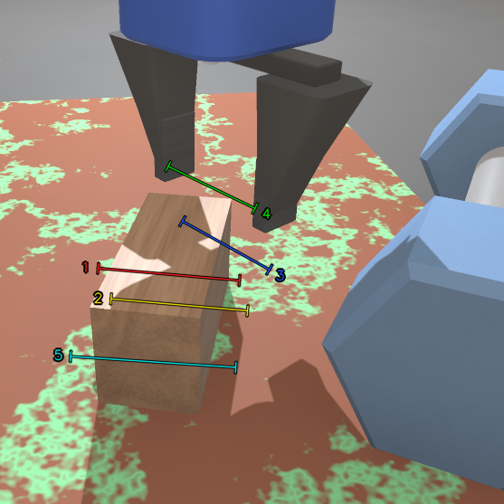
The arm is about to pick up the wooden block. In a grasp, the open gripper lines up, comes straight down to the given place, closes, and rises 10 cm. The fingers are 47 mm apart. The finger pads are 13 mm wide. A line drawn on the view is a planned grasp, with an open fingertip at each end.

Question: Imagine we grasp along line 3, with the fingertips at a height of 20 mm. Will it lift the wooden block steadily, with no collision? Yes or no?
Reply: No
